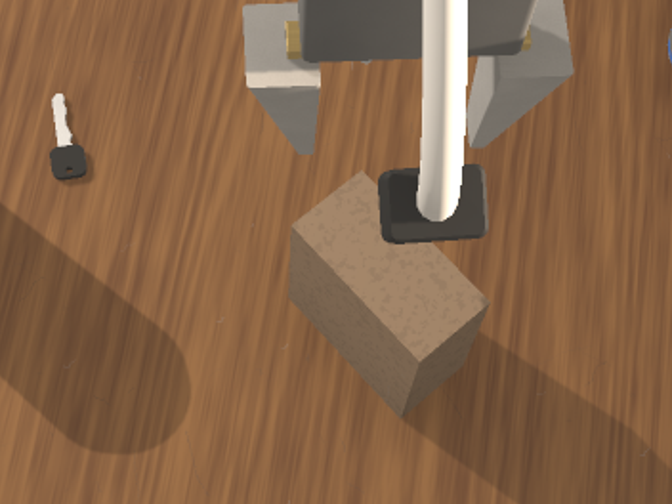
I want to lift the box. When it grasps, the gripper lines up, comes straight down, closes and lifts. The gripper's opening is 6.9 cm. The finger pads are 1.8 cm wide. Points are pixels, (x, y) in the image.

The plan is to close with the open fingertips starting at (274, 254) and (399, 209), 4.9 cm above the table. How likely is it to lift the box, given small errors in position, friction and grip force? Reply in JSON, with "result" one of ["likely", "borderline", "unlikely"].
{"result": "likely"}
